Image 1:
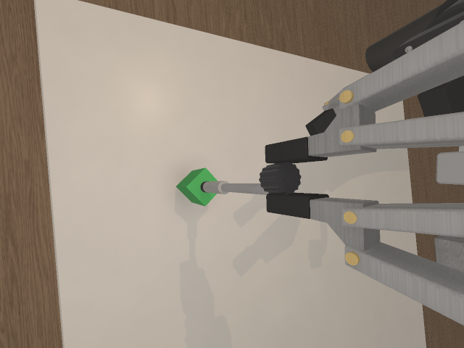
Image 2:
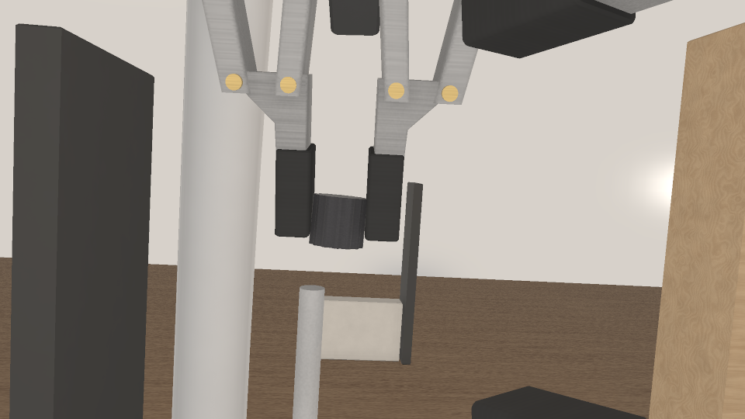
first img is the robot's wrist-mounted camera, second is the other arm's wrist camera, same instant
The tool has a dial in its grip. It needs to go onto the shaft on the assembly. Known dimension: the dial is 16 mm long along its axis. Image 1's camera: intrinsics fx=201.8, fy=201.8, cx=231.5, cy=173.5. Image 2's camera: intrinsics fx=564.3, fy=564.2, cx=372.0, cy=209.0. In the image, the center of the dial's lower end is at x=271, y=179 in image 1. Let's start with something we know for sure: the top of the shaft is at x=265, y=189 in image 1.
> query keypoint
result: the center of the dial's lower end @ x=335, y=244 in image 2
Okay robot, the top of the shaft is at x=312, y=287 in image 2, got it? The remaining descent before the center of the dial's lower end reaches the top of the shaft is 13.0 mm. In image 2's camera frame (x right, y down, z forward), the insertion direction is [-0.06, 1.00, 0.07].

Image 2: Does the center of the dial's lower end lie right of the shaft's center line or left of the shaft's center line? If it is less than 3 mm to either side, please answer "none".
right
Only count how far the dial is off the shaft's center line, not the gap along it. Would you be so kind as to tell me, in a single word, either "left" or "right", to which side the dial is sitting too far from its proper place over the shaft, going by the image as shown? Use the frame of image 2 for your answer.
right
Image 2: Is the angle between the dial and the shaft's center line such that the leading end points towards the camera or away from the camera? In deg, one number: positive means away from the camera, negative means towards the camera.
0
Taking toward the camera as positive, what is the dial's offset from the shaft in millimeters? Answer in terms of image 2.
-5.0 mm
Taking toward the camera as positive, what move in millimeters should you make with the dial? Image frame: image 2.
5.0 mm
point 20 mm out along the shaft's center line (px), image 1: x=286, y=189
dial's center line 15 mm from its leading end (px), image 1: x=288, y=177
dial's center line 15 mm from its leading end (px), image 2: x=340, y=197
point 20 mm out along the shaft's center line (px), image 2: x=315, y=223
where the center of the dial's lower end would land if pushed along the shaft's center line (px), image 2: x=333, y=285
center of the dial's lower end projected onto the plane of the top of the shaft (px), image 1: x=258, y=179
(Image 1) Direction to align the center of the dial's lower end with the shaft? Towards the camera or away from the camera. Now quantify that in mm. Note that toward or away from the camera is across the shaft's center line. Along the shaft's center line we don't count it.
away, 5.6 mm
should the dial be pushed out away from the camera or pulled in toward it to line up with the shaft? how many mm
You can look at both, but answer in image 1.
pushed out away from the camera, 5.6 mm
